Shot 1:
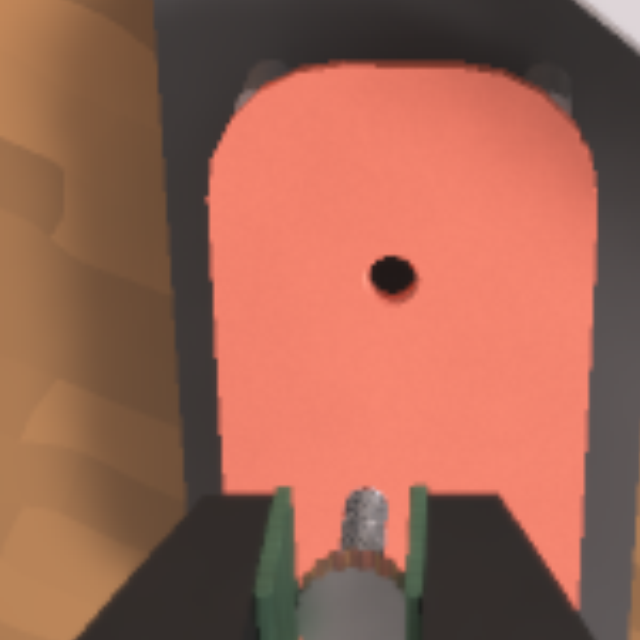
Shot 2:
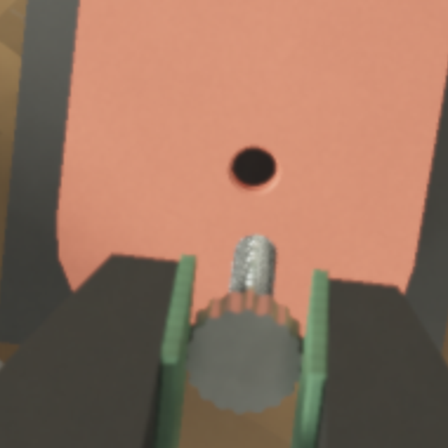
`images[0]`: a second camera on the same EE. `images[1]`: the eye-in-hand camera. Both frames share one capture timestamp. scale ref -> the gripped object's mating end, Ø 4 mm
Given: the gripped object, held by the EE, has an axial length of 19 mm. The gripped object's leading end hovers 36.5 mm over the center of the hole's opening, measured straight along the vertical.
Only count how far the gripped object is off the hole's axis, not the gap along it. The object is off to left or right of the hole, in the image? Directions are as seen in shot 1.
Right
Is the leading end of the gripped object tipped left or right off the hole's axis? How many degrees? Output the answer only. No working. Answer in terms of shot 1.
left, 1°
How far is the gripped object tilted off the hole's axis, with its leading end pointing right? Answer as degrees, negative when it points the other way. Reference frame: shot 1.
-1
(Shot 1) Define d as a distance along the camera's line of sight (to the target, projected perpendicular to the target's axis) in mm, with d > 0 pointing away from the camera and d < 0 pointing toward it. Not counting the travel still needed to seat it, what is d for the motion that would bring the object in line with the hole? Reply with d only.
-5.0
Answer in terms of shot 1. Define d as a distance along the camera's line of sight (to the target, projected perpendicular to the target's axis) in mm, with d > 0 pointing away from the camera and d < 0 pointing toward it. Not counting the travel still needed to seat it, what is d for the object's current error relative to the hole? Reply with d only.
5.0
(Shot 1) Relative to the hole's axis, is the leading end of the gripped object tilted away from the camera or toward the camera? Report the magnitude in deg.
away, 5°
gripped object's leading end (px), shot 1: (366, 506)
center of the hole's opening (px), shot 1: (391, 279)
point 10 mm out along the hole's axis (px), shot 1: (383, 321)
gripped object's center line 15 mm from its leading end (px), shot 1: (357, 591)
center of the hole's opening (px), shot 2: (254, 170)
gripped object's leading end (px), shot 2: (255, 252)
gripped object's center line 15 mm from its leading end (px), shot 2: (246, 334)
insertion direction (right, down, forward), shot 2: [0.03, -0.30, 0.95]
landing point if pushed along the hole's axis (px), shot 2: (256, 126)
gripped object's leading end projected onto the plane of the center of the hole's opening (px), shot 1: (395, 323)
